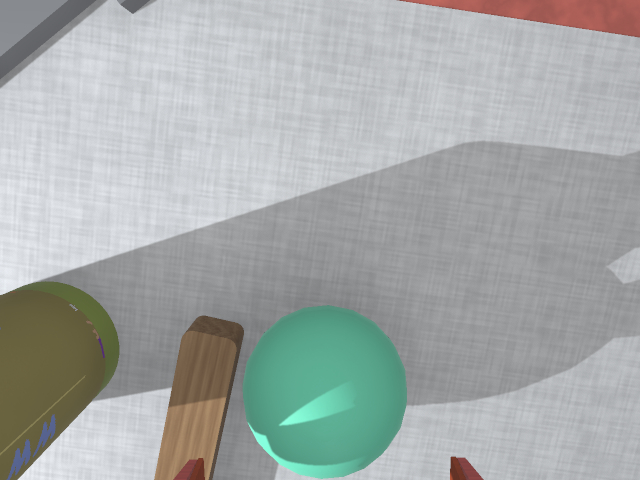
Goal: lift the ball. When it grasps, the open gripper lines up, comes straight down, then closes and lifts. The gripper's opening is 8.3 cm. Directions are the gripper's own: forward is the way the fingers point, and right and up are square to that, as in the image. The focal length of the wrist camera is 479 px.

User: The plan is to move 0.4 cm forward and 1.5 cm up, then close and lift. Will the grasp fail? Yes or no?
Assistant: Yes

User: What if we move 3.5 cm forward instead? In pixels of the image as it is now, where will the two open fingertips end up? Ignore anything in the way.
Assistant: [225, 419] and [427, 418]

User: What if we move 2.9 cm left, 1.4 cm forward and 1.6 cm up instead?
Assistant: [131, 411] and [359, 409]

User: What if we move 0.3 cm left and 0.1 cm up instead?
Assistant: [195, 472] and [440, 470]
